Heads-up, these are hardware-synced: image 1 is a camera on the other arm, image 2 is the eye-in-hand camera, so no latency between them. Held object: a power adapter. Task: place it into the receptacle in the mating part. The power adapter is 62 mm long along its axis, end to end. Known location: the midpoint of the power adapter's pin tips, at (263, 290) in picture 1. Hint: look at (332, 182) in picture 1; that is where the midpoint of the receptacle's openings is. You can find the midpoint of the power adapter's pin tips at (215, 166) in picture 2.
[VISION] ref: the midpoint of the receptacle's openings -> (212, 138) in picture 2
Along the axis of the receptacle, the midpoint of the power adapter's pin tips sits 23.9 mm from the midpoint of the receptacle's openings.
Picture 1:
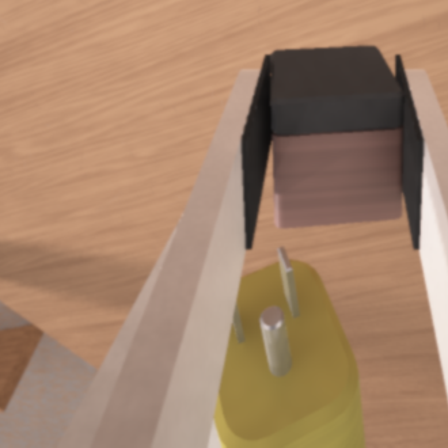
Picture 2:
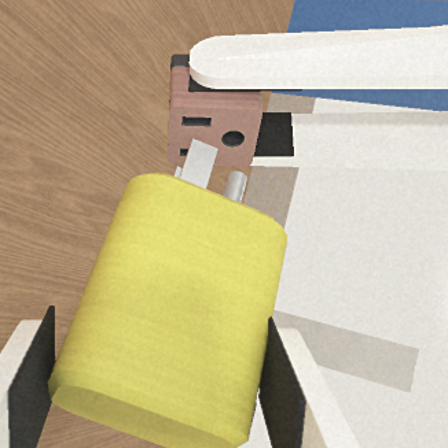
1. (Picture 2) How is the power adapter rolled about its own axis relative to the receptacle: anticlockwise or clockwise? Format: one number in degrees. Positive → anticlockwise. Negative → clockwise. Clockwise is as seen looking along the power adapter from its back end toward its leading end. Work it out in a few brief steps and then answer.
Across its leading end, its midline runs from (184, 153) to (246, 179)
Matched to the receptacle, that would run from (183, 158) to (248, 174)
So it's rolled about 16° clockwise
Answer: -16
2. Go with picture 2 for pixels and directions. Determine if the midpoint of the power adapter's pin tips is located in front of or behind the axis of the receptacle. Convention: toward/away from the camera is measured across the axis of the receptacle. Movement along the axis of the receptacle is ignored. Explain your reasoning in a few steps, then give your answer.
Picture 2: leading end at (215, 166), receptacle at (212, 138)
Picture 1: leading end at (263, 290), receptacle at (332, 182)
Let g be the gap along the axis, d the offset away from picture 2's camera, and s the offset to the right in picture 2
s ≈ 0.5 mm
In picture 2 it looks 6.9 mm out along the axis: 0.71 g + 0.7 d = 6.9
In picture 1 it looks -14.4 mm across the axis (right is positive): 1.0 d - 0.01 s = -14.4
Solving: g = 23.9 mm, d = -14.4 mm
Answer: In front
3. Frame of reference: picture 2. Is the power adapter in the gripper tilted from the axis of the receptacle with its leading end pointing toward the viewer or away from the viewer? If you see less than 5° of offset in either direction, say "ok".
ok
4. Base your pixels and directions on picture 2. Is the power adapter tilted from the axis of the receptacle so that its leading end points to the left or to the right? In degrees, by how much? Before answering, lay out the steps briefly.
Leading end at (215, 166)
50 mm back along its center line: (157, 361)
If it were straight, that would be at (223, 362)
The difference has a component of 66.9 px to the left
At about 5.16 px/mm, that's 66.9 / 5.16 = 13.0 mm
Its back end leans asin(13.0 / 50) = 15° that way, so its leading end points to the right
Answer: 15° right
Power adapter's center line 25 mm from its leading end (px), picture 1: (277, 362)
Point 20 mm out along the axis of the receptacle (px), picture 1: (332, 271)
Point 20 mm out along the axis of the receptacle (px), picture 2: (214, 191)
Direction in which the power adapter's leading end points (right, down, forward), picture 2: [0.27, -0.81, 0.52]
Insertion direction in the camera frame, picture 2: [0.02, -0.78, 0.62]
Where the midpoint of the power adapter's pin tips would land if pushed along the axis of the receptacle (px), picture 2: (213, 100)
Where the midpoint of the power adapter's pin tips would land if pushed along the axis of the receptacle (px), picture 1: (259, 184)
